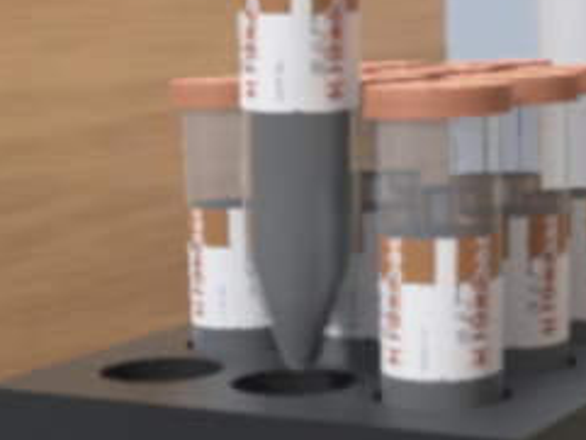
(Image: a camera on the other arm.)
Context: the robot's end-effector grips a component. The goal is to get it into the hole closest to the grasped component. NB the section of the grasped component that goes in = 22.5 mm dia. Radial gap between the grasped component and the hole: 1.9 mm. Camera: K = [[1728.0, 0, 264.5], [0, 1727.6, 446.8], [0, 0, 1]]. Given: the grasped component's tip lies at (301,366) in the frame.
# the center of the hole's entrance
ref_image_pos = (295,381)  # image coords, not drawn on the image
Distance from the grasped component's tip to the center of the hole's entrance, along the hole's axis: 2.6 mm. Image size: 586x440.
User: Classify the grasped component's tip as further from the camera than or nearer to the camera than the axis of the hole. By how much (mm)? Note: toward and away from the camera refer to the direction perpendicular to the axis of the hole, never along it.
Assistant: Unclear from this view: probably between 5.0 mm nearer and 5.0 mm further. I'd look again from closer, or from another side.
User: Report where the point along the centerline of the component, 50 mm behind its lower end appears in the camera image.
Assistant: (300,112)
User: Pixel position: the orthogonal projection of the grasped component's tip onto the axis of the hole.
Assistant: (294,368)
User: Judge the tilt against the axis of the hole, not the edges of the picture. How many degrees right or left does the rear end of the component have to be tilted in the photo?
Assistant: 2° left.
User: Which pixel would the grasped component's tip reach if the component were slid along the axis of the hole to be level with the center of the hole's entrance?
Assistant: (302,379)
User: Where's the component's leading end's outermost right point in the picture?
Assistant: (315,366)
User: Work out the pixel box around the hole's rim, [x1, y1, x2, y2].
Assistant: [229, 368, 360, 396]
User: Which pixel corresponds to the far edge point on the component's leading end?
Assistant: (301,363)
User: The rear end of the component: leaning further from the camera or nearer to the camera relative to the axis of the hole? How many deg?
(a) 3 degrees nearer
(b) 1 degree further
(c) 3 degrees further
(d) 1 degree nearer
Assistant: a
